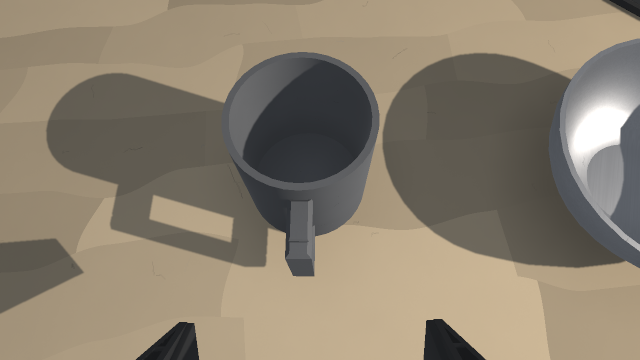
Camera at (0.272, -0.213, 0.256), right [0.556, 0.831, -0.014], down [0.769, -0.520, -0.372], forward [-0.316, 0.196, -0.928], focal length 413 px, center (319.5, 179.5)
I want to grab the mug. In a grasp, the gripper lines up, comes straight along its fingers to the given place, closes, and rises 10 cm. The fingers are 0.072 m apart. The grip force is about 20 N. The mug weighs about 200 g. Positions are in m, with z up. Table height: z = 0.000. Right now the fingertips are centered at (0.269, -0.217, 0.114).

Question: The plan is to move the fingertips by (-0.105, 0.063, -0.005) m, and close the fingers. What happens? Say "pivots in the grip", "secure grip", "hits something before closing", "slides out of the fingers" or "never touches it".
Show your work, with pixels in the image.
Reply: Open fingertips: (217, 46) and (381, 43)
Their height above the table: 0.109 m
Way in: clear.
Between the pads: nothing. They close 0.024 m short of it.
Answer: never touches it
